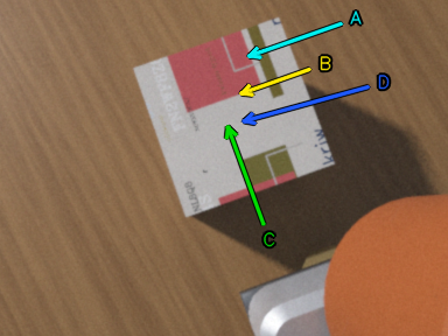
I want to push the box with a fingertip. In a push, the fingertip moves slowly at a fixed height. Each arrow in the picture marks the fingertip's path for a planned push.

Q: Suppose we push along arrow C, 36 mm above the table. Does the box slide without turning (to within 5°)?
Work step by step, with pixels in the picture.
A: The push goes from [263, 223] to [228, 127].
In the picture, it goes mostly up.
The center of mass is at [229, 128].
The push's line passes through the center of mass.
Pushing up, through the center of mass, slides it with almost no turn.
Answer: Yes.
